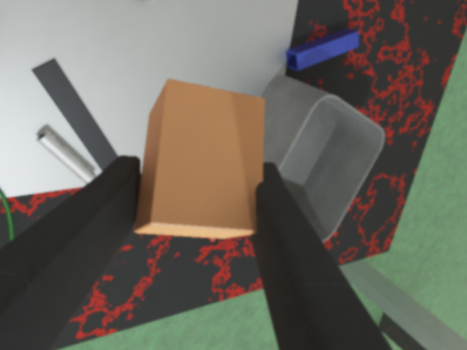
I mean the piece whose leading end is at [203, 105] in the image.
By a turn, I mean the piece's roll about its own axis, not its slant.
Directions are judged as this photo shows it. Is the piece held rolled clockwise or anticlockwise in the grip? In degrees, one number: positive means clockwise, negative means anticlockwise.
19.8
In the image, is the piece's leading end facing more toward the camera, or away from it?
Away
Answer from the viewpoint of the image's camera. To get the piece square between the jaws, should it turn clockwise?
No
